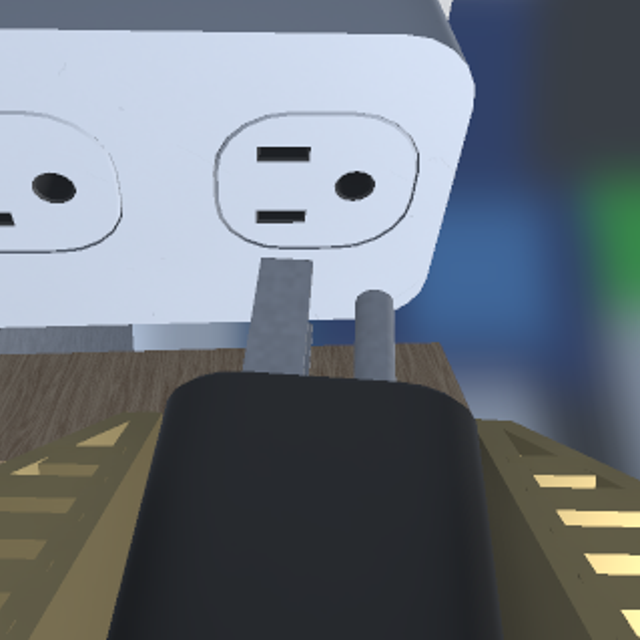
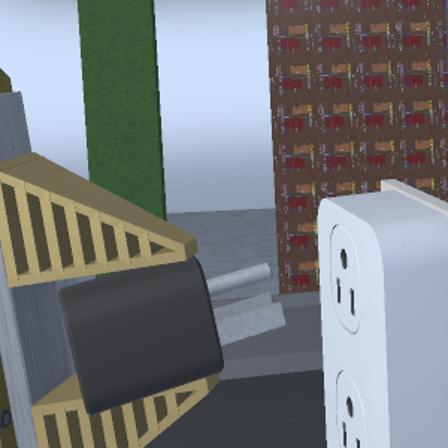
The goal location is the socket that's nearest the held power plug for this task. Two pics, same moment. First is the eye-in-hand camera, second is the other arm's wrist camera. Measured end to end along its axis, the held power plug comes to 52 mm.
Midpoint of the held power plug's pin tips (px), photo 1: [328, 296]
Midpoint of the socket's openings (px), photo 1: [316, 186]
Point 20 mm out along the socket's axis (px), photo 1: [328, 295]
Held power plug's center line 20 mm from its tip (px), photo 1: [318, 449]
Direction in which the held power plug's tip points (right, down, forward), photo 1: [0.08, -0.65, 0.76]
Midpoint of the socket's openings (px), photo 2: [344, 278]
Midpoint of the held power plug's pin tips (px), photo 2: [274, 290]
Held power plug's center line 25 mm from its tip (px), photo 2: [182, 318]
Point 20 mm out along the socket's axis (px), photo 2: [274, 290]
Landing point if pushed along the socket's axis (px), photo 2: [344, 279]
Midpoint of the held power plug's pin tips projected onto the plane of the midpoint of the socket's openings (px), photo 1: [316, 187]
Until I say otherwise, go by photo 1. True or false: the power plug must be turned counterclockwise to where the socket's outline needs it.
False
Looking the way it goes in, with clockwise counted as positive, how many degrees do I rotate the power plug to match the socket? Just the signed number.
+3
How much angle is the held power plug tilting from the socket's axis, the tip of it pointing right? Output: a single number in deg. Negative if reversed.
8
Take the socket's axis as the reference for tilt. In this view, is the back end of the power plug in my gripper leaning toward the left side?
Yes
